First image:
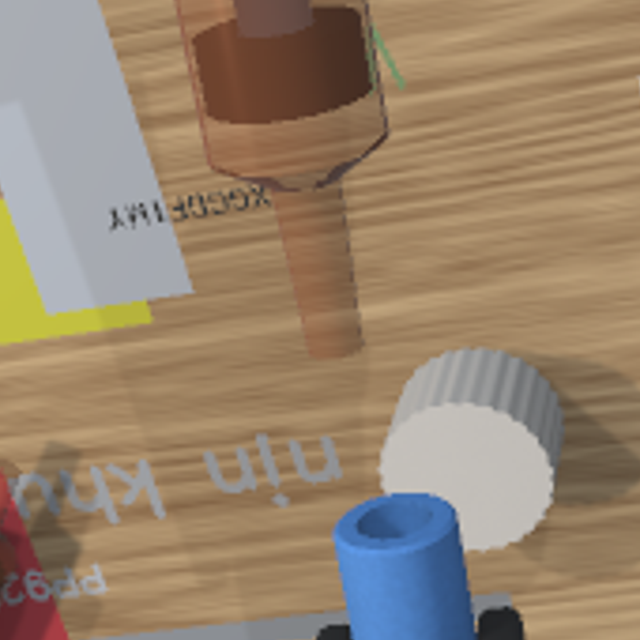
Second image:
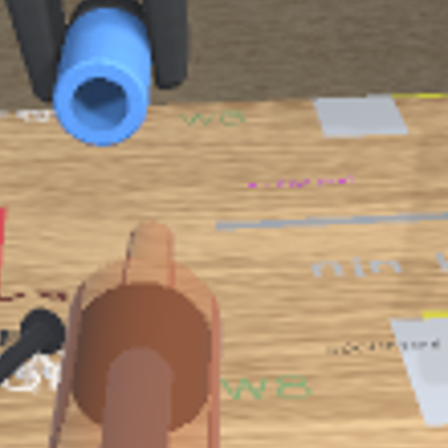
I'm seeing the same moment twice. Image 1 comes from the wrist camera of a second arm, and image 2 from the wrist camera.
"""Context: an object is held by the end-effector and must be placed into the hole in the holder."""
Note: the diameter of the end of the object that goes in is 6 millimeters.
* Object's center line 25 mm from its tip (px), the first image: (284, 71)
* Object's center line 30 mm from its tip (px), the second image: (139, 383)
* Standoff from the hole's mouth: 11.0 mm
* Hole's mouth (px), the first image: (394, 520)
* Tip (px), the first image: (336, 348)
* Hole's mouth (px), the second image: (100, 104)
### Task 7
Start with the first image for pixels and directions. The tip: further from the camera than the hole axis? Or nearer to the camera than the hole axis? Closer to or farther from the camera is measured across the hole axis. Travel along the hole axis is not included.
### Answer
Further
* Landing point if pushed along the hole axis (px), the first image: (356, 460)
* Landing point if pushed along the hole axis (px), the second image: (155, 197)
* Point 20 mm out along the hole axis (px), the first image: (354, 298)
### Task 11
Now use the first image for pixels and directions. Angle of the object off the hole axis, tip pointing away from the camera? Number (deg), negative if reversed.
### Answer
0.0
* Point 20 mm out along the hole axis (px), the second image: (88, 181)
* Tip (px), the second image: (151, 240)
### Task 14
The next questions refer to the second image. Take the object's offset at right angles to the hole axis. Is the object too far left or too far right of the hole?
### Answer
right
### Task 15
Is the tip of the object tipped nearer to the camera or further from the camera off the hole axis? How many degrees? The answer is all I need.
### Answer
0.0°
